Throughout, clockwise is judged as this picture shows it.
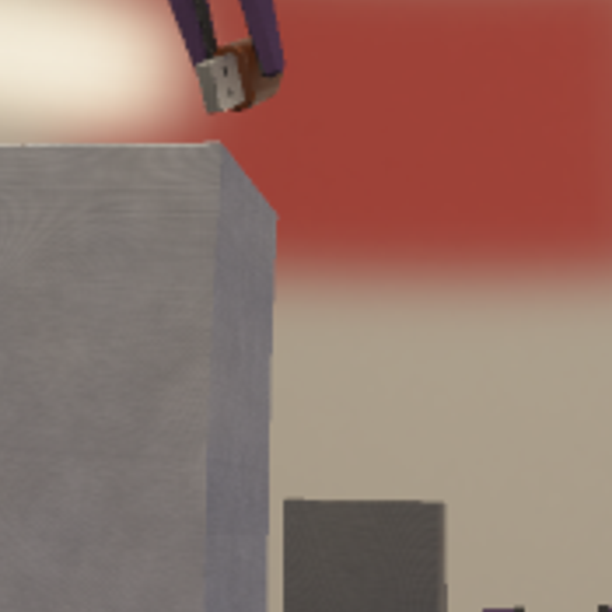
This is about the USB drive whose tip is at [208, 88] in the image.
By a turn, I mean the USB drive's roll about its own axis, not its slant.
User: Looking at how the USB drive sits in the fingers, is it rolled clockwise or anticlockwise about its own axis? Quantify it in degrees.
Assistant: 17° clockwise
